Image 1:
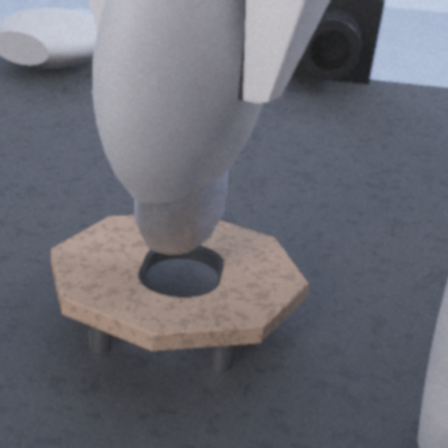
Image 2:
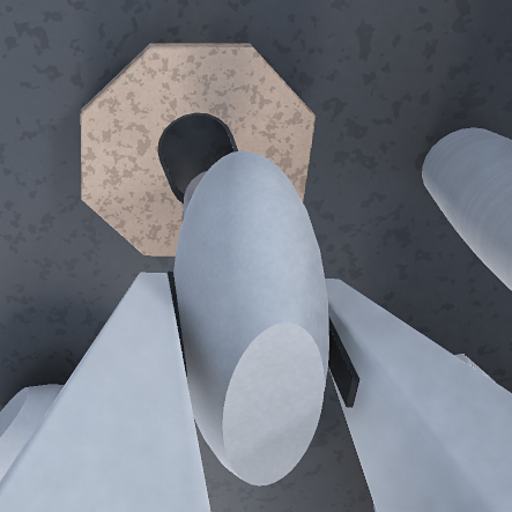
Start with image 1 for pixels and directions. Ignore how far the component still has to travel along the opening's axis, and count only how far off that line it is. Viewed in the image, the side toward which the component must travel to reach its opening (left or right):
Right
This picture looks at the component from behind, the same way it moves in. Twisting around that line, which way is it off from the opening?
Clockwise.
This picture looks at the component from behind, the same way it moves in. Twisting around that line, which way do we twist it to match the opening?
Counterclockwise.
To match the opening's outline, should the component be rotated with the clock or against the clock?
against
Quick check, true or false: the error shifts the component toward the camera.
True
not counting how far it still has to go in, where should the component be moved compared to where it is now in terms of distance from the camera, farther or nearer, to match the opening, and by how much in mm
farther, 5.6 mm
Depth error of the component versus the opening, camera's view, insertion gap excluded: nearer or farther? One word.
nearer
